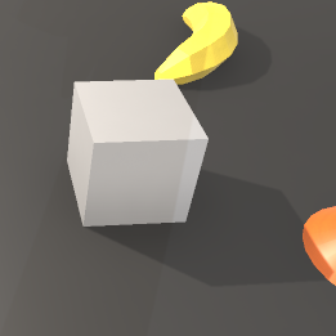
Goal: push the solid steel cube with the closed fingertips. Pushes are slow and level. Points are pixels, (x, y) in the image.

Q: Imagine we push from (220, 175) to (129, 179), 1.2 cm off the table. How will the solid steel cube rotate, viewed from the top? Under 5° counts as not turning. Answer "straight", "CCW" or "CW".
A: CW
